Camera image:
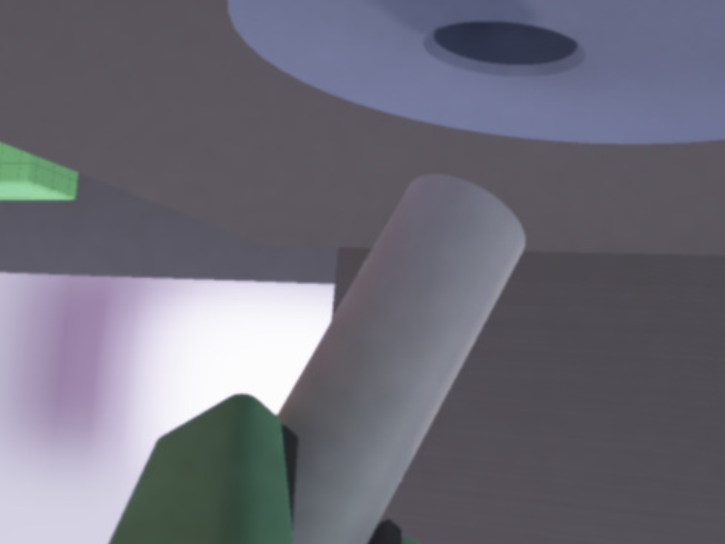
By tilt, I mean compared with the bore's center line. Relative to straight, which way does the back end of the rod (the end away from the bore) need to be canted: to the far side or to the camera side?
Far side
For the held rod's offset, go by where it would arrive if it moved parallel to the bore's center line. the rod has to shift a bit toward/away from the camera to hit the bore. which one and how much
toward, 1.9 mm
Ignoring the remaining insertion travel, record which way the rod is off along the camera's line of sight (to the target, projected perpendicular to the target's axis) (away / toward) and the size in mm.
Away, 1.9 mm
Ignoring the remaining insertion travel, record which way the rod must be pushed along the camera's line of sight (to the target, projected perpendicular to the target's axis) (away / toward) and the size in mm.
Toward, 1.9 mm
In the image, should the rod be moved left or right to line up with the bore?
Right
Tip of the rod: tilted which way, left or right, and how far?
20° to the right
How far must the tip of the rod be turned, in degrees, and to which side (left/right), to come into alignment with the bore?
20 degrees, left
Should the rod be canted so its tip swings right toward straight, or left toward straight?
Left
